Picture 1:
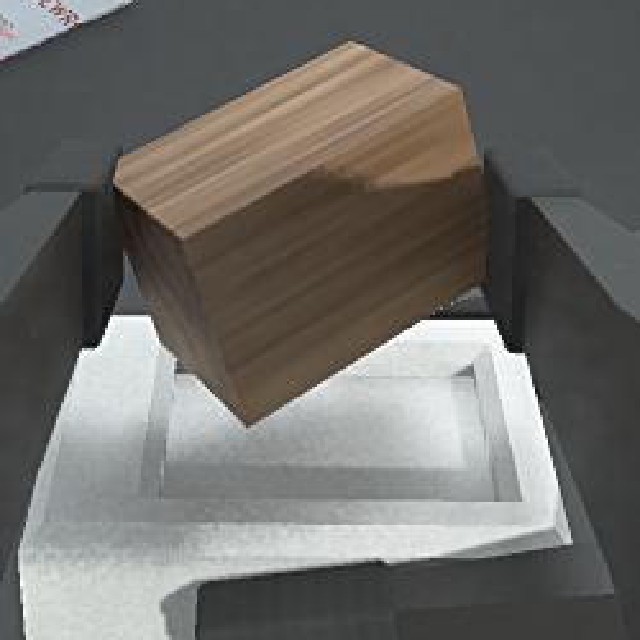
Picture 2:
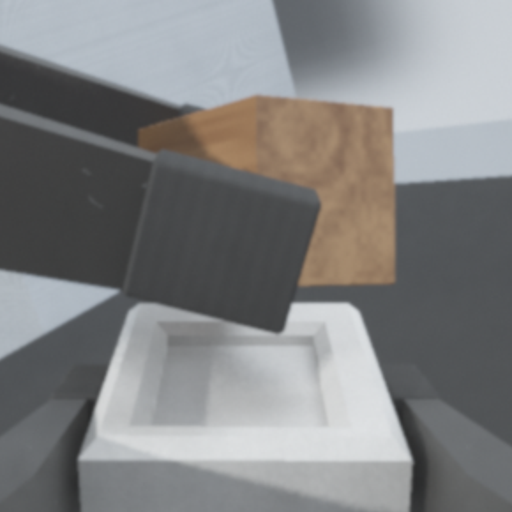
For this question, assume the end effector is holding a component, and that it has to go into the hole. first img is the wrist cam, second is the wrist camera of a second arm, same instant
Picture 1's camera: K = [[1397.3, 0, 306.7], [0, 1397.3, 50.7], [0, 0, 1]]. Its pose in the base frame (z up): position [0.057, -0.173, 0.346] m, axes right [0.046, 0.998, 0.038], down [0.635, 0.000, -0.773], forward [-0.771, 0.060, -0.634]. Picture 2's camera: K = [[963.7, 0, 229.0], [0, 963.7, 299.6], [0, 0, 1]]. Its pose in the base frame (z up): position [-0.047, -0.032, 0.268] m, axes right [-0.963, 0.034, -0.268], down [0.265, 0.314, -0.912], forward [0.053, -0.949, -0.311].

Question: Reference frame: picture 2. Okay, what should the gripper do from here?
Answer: Tilt the component's back end 16° closer to the camera, pivoting on its leading end. Turn it 31° clockwise, as seen from its back end. Shift the component 2.6 mm left. Then slide it straight in.
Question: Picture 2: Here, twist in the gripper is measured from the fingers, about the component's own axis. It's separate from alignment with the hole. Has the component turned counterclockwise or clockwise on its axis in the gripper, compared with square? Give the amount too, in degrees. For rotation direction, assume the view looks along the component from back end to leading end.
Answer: counterclockwise, 31°
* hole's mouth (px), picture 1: (327, 413)
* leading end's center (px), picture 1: (330, 307)
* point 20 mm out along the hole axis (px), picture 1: (332, 262)
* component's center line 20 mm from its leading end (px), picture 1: (282, 153)
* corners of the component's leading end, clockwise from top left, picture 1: (160, 343), (397, 206), (505, 270), (248, 429)
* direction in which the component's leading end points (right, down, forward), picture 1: [0.26, 0.88, 0.40]
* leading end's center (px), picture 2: (258, 284)
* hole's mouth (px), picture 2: (240, 366)
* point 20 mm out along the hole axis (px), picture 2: (240, 232)
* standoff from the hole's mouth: 12.5 mm
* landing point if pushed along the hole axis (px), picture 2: (258, 366)
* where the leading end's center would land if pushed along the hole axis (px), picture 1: (327, 399)
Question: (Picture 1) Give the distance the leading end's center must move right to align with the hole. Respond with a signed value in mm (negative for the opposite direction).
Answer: 0.1
